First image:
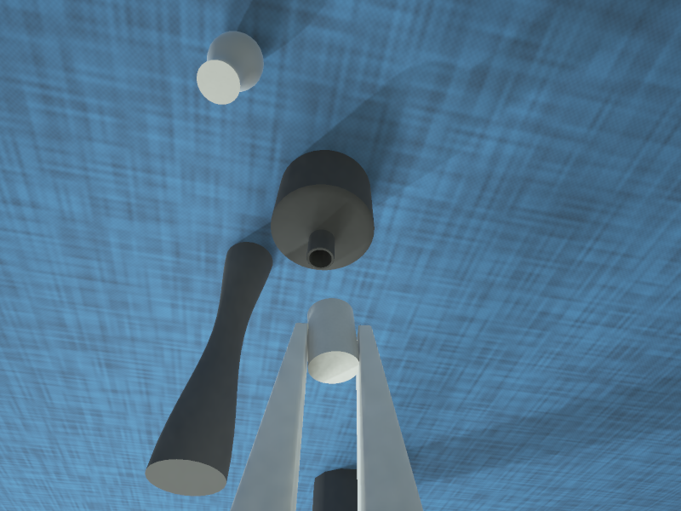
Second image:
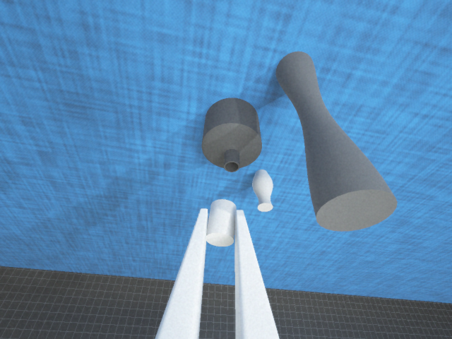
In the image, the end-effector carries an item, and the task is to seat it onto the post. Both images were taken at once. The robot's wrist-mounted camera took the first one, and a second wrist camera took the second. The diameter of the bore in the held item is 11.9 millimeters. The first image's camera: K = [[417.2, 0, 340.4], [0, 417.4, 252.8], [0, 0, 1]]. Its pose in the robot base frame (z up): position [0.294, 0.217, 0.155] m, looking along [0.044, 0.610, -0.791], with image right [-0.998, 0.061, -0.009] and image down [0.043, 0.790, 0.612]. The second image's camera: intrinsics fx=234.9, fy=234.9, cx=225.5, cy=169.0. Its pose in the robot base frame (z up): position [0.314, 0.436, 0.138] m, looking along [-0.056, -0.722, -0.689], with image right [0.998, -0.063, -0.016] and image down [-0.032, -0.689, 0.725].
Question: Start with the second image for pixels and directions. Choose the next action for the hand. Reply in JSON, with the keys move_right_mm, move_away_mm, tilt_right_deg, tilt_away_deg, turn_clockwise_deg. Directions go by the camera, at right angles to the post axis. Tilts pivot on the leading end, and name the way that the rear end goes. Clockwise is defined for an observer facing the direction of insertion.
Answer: {"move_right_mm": 4.9, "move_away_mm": -1.7, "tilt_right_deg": 4, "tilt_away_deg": 0, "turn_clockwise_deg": 0}
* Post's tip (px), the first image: (320, 258)
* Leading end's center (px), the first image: (330, 314)
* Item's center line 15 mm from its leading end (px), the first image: (332, 349)
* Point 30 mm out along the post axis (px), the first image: (316, 313)
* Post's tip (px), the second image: (231, 167)
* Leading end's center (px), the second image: (223, 206)
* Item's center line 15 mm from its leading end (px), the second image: (220, 228)
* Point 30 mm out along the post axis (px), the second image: (231, 202)
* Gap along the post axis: 31.8 mm
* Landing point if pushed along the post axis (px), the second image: (224, 168)
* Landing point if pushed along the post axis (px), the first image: (332, 255)

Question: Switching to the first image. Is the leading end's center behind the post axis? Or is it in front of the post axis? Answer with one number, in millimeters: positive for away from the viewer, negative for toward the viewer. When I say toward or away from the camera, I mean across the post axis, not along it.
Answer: -2.0

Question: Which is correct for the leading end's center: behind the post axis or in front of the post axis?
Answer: In front
